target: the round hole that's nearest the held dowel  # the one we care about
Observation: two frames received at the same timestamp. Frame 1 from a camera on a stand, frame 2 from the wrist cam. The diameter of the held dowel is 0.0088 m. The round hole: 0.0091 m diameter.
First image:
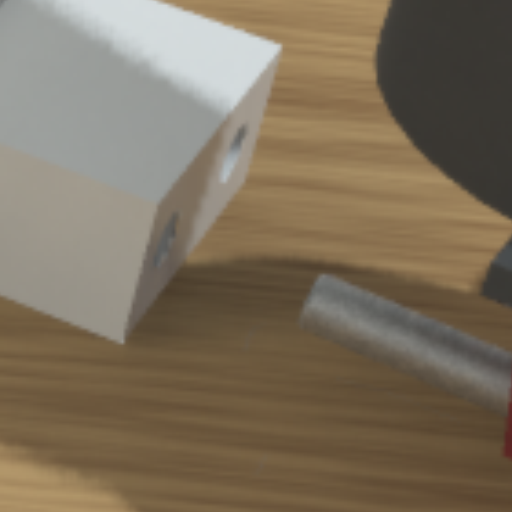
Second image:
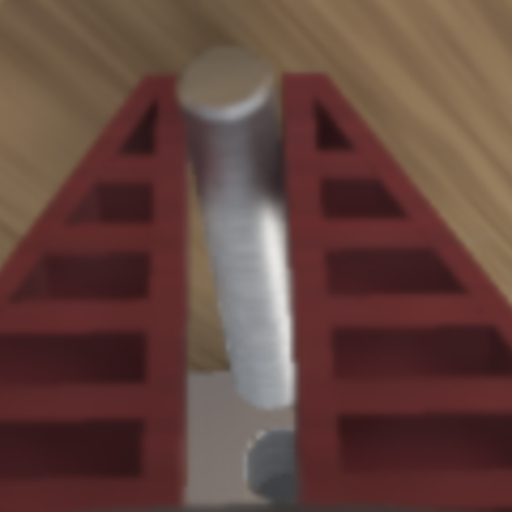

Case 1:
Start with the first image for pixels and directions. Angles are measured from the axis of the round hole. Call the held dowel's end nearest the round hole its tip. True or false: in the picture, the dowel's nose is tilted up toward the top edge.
True
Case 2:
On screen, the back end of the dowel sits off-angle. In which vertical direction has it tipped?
Down
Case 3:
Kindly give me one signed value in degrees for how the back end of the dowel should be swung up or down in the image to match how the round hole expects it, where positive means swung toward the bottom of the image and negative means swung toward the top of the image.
-2°
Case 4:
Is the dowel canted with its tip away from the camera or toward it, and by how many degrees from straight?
Tip toward the camera, 4°
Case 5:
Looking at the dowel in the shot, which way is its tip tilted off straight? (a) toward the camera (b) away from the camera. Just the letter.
a
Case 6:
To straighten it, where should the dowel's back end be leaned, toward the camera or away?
It should be leaned toward the camera.
